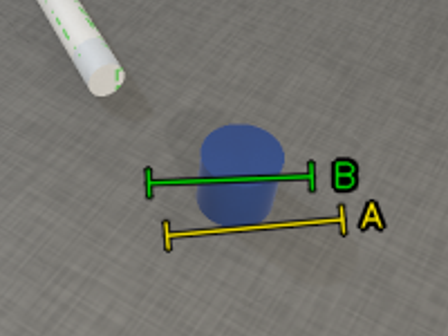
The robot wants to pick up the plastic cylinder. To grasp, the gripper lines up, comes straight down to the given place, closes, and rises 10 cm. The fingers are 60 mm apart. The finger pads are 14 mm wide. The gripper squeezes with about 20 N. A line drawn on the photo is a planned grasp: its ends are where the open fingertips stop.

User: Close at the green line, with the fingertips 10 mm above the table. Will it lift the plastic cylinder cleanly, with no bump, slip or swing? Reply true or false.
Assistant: true
